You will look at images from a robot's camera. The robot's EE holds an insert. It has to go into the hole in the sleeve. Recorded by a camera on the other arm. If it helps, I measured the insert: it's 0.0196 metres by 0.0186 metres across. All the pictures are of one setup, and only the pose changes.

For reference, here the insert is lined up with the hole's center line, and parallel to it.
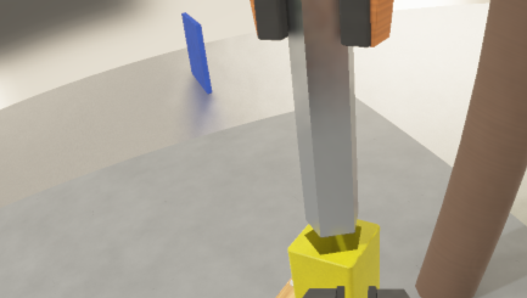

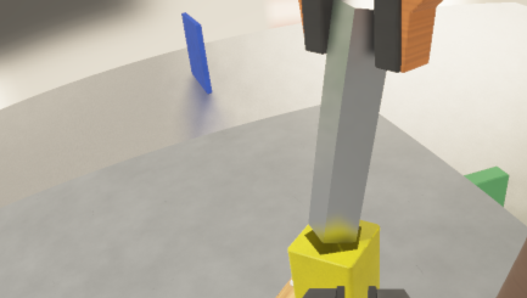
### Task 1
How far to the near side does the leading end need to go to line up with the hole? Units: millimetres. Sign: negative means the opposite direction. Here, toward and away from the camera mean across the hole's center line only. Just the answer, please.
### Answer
2.9

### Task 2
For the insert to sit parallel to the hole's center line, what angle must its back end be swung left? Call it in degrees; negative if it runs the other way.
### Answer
9.1
